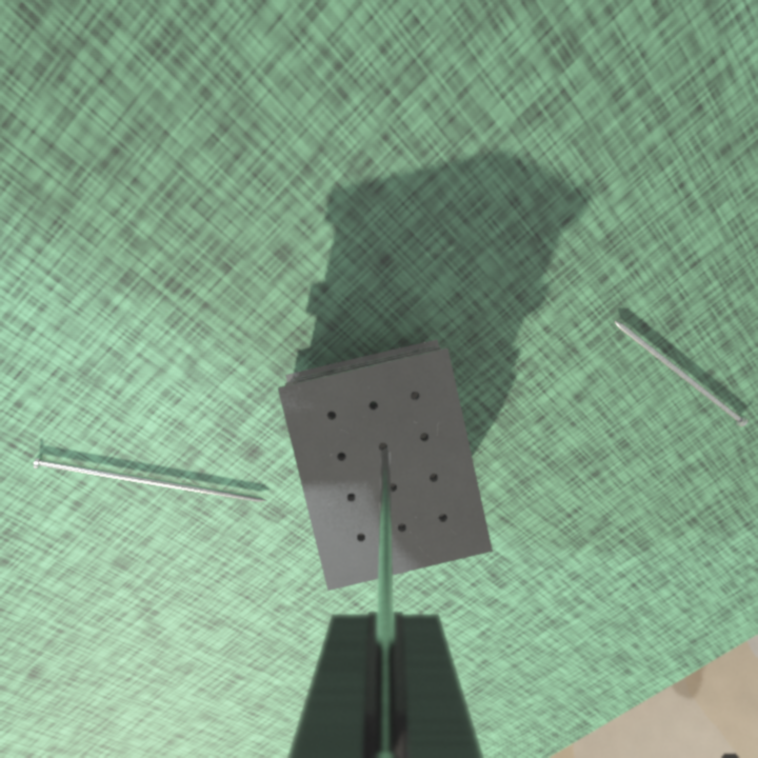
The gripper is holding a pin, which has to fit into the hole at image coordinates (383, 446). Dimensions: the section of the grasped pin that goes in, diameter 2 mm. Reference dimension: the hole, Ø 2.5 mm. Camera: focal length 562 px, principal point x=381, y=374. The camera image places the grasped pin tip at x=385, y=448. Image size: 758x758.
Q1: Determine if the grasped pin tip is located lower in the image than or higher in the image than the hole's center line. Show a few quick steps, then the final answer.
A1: Tip at x=385, y=448, hole at x=383, y=446
Gap along the axis ≈ 29.3 mm
Pushed straight in, it lands at x=380, y=426
Its miss has a component of 20.5 px up in the image
Scale that way ≈ 3.6 px/mm
Offset = 20.5 / 3.6 = 5.7 mm
=> Higher

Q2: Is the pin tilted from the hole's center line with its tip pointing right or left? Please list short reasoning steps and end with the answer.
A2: Tip at x=385, y=448
50 mm back along its center line: x=385, y=594
If it were straight, that would be at x=401, y=525
The difference has a component of 15.0 px left
At about 7.4 px/mm, that's 15.0 / 7.4 = 2.0 mm
Its tail end leans asin(2.0 / 50) = 2° that way, so its tip points right
=> Right

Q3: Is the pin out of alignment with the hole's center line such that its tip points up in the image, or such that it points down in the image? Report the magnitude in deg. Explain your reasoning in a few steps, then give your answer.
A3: Tip at x=385, y=448
50 mm back along its center line: x=385, y=594
If it were straight, that would be at x=401, y=525
The difference has a component of 72.5 px down in the image
At about 7.2 px/mm, that's 72.5 / 7.2 = 10.1 mm
Its tail end leans asin(10.1 / 50) = 12° that way, so its tip points up in the image
=> Up, 12 degrees

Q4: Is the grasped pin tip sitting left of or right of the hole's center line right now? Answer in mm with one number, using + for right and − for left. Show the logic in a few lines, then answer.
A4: Tip at x=385, y=448, hole at x=383, y=446
Gap along the axis ≈ 29.3 mm
Pushed straight in, it lands at x=380, y=426
Its miss has a component of 2.2 px left
Scale that way ≈ 3.64 px/mm
Offset = 2.2 / 3.64 = 0.6 mm
=> -0.6

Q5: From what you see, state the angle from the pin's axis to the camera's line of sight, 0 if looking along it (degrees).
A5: 23 degrees

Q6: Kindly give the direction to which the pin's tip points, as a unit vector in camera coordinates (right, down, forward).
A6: [0.01, -0.27, 0.96]

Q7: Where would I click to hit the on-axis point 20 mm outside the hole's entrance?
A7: x=386, y=463
